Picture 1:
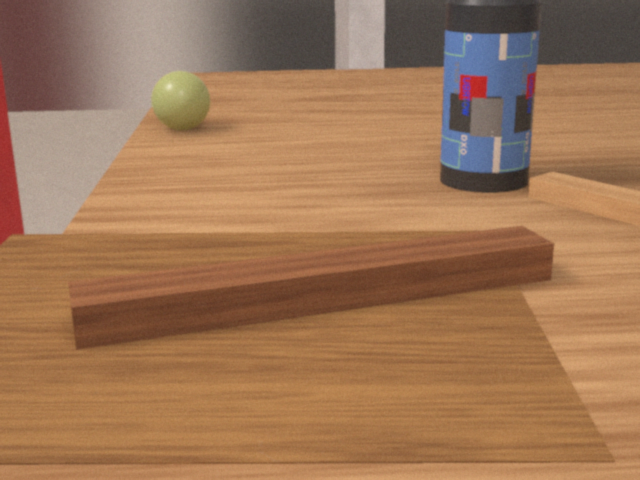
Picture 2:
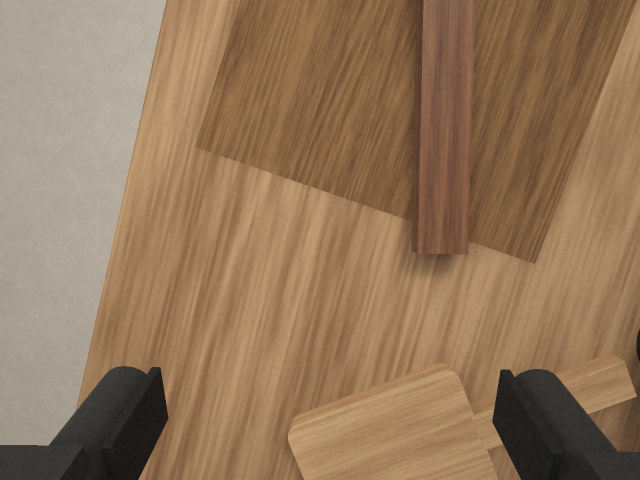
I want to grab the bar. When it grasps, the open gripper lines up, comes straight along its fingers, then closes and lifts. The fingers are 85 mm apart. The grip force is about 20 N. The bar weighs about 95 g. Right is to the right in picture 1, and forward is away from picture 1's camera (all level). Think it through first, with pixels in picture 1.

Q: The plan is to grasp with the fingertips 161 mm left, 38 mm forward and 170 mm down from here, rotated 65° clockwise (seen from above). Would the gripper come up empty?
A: Open fingertips: (249, 292) and (370, 248)
Their height above the table: 12 mm
Way in: a finger hits the bar at (257, 283).
Answer: Yes
